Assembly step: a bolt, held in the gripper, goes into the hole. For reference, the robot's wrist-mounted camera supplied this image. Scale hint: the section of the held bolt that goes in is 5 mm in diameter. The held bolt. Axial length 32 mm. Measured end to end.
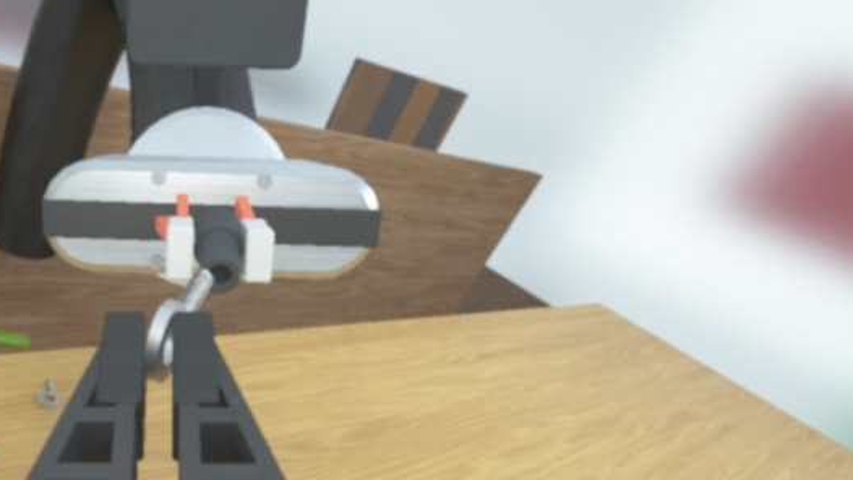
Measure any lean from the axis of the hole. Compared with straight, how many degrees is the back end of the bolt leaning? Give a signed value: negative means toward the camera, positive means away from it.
+6.0°

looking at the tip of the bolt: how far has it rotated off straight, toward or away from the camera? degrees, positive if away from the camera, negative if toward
-6.0°

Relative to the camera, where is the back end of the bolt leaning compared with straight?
Away from the camera

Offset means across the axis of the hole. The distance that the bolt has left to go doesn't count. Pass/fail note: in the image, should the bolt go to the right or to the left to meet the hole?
To the right

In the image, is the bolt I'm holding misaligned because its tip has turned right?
Yes

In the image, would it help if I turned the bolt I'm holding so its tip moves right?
No

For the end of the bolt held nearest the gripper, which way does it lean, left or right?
left
